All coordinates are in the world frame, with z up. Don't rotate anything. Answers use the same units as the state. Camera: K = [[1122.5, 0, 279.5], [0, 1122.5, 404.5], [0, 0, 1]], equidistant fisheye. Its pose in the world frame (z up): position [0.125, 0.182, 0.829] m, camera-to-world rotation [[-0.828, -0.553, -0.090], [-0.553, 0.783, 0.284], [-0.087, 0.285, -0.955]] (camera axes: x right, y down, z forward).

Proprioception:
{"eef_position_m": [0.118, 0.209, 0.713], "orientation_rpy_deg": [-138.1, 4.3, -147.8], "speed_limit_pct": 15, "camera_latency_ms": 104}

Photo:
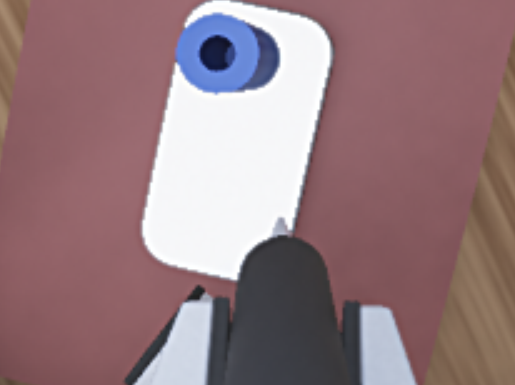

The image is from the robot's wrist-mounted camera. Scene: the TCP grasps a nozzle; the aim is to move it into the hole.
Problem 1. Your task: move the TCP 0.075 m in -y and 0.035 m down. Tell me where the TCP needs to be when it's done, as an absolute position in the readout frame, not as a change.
[0.118, 0.134, 0.678]
